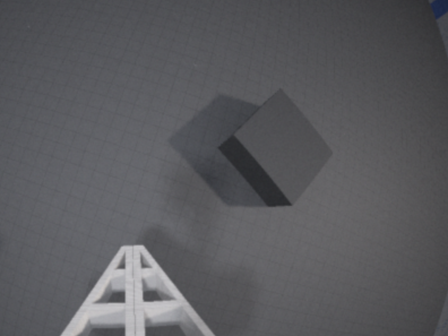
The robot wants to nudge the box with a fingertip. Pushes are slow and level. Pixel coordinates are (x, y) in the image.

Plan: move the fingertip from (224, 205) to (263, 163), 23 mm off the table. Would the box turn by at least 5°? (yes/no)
no
